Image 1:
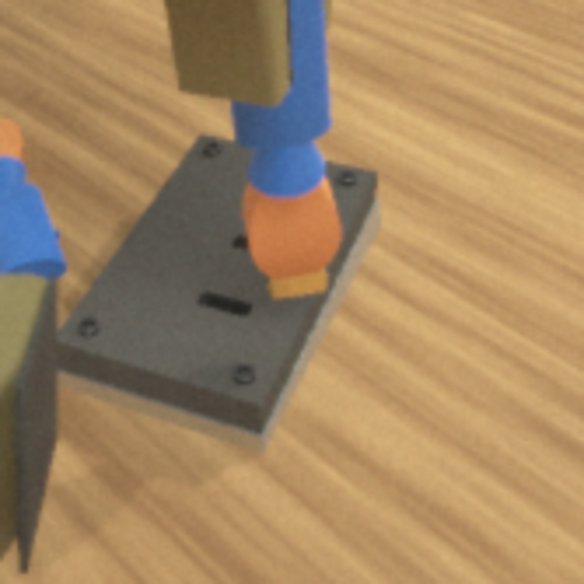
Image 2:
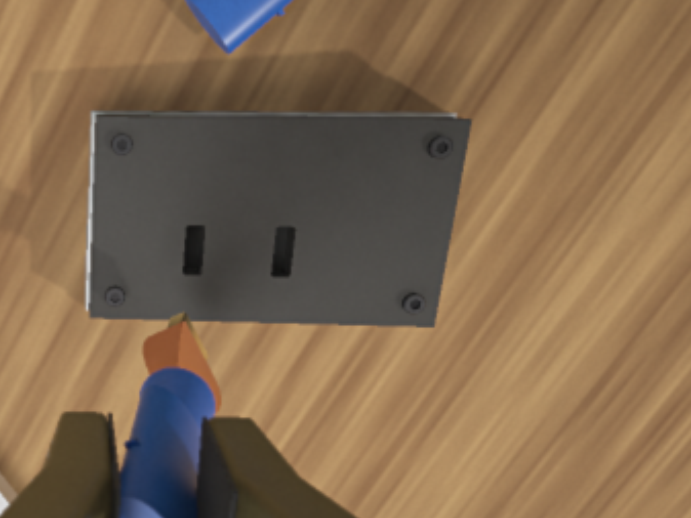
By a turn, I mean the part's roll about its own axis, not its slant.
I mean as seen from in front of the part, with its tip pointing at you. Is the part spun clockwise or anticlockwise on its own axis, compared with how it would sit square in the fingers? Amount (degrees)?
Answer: 30.3 deg clockwise
